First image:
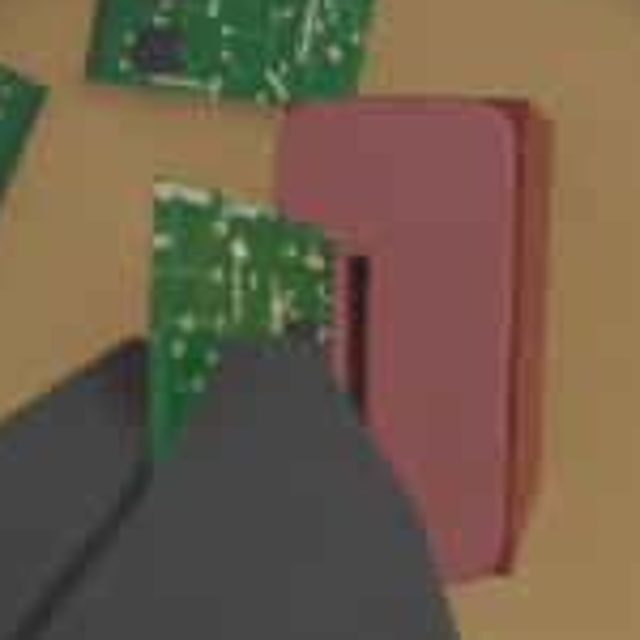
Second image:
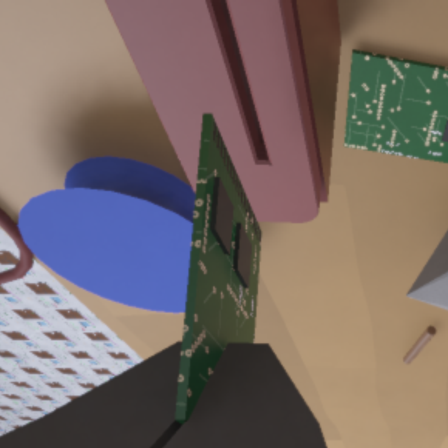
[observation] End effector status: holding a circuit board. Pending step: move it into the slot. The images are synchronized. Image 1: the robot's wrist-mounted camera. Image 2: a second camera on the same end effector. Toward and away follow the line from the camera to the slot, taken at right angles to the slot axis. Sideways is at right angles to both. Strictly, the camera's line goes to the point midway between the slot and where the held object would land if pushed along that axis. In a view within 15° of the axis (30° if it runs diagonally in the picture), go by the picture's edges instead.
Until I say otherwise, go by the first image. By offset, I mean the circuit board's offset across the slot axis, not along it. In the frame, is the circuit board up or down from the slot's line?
It's up from the line in the frame.
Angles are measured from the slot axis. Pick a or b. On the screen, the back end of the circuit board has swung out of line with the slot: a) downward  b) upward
b
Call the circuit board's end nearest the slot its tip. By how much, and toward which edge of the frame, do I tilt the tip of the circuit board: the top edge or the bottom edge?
7° toward the top edge
